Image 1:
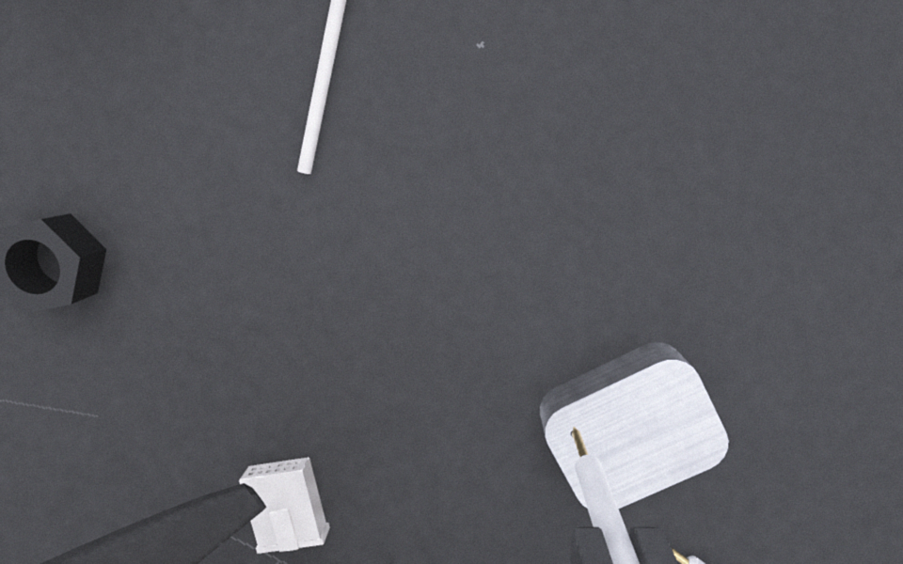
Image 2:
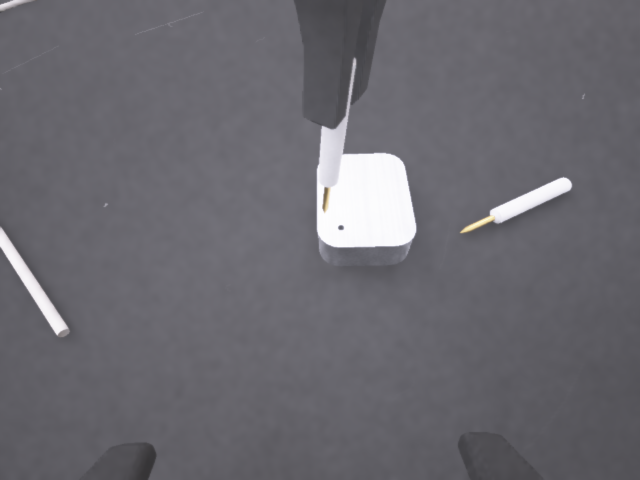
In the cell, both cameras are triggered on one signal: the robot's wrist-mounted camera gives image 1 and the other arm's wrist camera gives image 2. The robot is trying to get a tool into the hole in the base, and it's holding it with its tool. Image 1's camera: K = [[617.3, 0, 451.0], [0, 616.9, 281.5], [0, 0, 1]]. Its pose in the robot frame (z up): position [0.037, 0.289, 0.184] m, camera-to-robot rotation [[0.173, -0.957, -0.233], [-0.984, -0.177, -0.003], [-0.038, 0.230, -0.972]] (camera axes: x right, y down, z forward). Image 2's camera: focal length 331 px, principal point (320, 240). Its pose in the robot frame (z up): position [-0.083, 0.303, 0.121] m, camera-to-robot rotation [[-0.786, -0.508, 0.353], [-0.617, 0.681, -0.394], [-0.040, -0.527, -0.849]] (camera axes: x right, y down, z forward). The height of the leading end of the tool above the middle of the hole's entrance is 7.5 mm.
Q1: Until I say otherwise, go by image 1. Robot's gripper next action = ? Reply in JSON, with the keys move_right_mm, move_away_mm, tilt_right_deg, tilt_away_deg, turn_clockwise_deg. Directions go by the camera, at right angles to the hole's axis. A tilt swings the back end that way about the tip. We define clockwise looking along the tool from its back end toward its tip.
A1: {"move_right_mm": -0.3, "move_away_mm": 6.2, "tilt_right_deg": 0, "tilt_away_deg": -5, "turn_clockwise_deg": 0}
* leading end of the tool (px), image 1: (573, 426)
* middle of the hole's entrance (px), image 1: (575, 433)
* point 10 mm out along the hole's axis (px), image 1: (580, 450)
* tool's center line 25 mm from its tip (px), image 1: (593, 481)
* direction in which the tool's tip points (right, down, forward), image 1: [0.00, -0.31, 0.95]
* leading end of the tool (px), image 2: (324, 213)
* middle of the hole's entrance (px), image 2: (341, 227)
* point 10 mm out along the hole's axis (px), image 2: (341, 212)
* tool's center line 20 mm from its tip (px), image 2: (328, 176)
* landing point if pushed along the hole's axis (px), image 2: (325, 225)
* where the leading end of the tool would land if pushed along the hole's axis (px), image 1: (569, 415)
